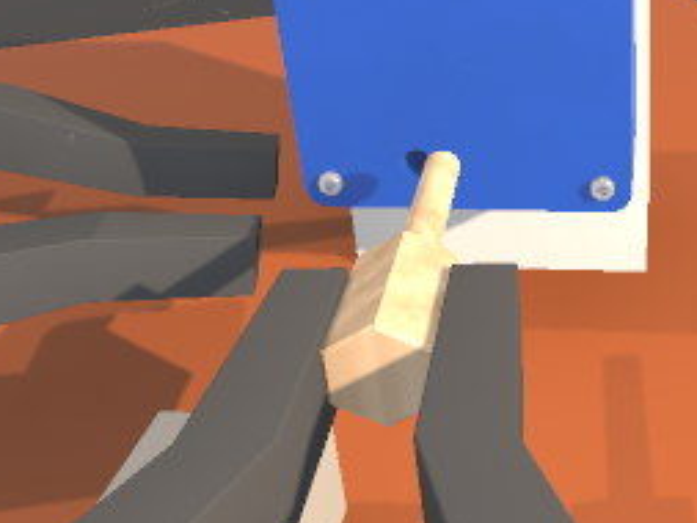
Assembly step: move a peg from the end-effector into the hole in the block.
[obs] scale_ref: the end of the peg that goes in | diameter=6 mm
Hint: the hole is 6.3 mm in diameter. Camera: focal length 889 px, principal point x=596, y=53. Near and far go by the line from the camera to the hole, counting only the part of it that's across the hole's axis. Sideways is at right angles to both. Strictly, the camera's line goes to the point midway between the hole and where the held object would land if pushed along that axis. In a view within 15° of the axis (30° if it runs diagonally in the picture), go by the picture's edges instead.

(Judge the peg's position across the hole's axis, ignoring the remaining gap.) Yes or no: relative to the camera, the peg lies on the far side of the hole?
No

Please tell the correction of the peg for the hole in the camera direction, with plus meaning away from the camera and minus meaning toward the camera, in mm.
+8 mm

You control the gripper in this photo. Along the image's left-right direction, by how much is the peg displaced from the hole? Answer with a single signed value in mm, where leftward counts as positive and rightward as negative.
-4 mm

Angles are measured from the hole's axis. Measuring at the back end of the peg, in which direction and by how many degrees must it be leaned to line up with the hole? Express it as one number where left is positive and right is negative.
+4°

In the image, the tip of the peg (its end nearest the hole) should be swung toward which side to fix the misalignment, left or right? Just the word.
right

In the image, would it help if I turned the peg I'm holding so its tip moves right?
Yes

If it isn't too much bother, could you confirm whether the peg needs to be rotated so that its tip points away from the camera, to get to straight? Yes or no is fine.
No

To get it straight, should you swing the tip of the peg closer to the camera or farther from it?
closer

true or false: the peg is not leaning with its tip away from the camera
false
